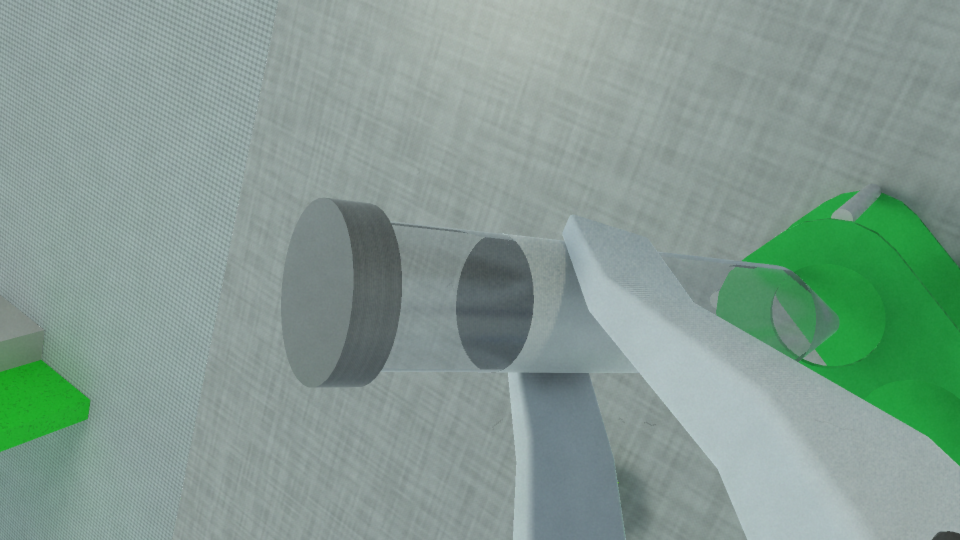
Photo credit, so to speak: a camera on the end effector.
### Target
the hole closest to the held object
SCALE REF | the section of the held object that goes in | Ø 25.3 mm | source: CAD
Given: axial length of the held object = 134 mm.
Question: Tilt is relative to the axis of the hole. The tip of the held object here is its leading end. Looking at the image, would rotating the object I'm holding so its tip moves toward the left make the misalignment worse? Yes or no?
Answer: No

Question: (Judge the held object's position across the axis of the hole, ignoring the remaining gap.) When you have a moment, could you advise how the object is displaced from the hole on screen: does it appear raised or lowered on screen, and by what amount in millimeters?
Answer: Lowered, 0.9 mm

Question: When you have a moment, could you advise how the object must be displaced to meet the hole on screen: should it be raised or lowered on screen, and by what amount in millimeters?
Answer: Raised, 0.9 mm

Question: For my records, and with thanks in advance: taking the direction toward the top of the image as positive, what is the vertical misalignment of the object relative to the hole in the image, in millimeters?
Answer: -0.9 mm

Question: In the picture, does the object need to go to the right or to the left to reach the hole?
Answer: It needs to go to the left.

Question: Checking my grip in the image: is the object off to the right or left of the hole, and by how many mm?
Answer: Right, 0.8 mm

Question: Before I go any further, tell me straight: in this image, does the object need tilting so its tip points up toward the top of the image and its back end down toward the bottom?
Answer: Yes

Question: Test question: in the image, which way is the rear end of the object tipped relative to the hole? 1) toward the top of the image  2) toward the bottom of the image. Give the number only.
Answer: 1
